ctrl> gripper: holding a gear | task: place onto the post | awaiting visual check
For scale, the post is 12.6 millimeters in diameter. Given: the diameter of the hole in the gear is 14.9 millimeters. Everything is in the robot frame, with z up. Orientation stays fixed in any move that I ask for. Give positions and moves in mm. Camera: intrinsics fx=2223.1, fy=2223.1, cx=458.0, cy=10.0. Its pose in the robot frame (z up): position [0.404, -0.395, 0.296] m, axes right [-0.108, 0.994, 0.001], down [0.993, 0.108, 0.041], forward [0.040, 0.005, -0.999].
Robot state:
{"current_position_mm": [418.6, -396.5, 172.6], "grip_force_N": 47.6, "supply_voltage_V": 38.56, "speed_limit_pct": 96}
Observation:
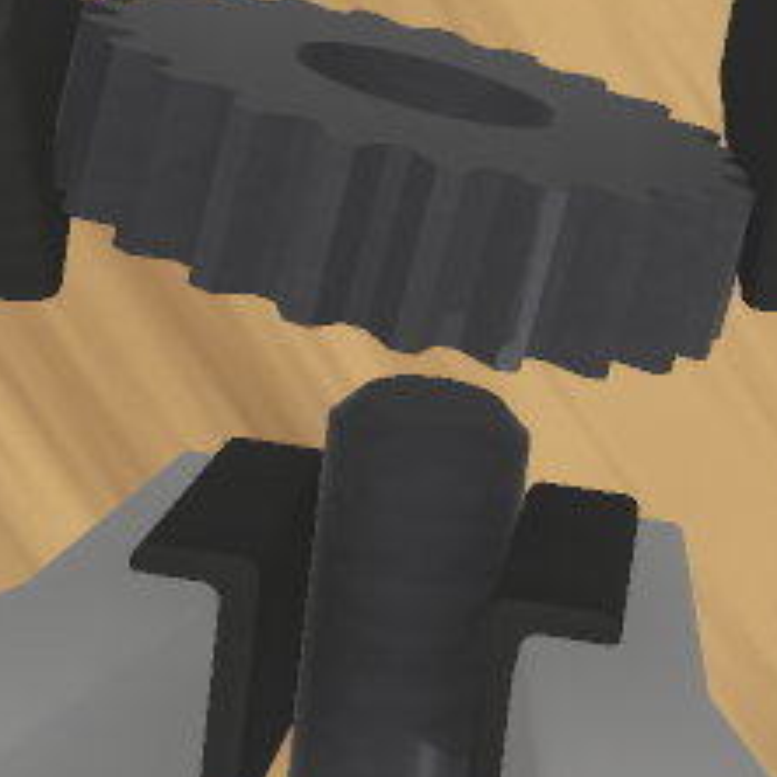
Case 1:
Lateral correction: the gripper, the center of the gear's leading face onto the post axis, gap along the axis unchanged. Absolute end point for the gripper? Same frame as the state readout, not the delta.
[417.2, -392.6, 160.2]
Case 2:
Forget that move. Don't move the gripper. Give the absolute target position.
[418.6, -396.5, 172.6]
